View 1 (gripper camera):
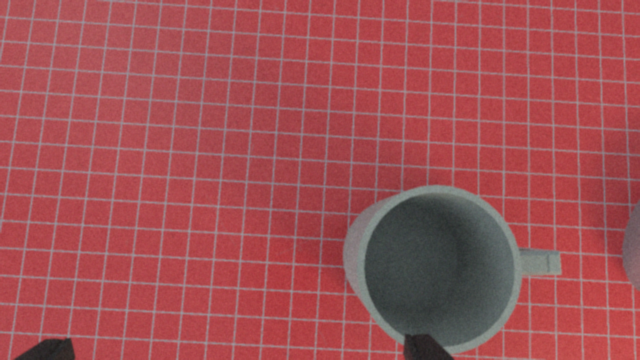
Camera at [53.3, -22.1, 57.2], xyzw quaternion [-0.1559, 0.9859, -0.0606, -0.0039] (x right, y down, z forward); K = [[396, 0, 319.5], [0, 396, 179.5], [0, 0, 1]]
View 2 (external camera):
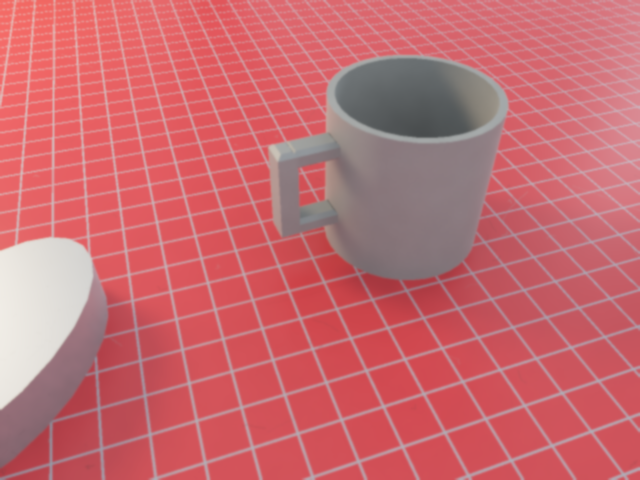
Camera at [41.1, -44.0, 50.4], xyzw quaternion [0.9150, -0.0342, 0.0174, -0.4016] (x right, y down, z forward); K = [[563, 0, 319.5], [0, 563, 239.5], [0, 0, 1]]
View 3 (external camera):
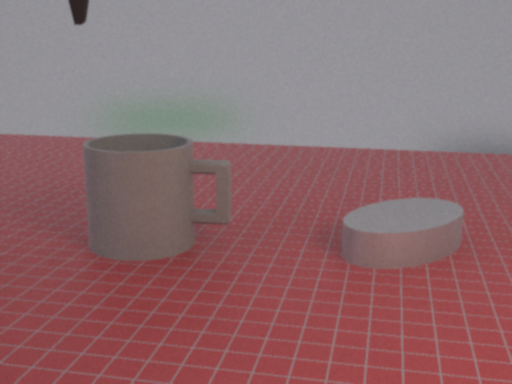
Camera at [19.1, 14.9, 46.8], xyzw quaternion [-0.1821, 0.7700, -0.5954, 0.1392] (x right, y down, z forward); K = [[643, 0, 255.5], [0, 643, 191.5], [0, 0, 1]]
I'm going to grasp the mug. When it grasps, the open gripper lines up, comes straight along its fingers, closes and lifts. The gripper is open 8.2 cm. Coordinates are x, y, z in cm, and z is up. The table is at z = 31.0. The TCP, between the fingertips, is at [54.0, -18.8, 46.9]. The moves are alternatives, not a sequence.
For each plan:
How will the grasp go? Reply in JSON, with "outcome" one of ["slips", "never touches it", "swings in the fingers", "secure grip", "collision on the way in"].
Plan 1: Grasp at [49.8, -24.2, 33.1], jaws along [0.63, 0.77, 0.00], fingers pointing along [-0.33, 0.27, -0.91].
{"outcome": "slips"}
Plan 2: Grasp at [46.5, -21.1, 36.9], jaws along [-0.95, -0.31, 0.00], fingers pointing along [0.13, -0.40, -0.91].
{"outcome": "secure grip"}
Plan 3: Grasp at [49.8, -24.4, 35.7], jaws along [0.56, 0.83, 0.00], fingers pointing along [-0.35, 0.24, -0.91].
{"outcome": "slips"}
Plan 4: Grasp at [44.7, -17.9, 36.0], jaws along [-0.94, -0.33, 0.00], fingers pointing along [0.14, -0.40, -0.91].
{"outcome": "never touches it"}
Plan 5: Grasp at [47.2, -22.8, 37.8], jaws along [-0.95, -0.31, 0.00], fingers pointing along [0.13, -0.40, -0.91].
{"outcome": "secure grip"}
